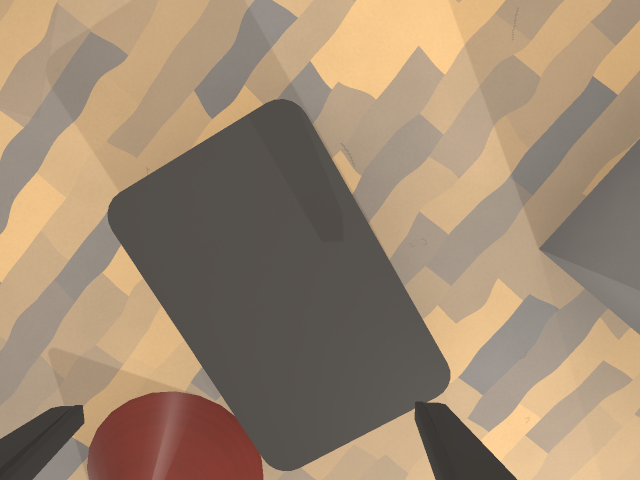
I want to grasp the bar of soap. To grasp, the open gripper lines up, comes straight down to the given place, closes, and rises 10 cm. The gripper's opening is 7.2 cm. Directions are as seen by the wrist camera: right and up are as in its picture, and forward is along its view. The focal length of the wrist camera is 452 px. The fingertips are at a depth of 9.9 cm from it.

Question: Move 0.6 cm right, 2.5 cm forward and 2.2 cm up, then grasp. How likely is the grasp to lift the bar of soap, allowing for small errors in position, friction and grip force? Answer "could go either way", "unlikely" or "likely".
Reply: likely
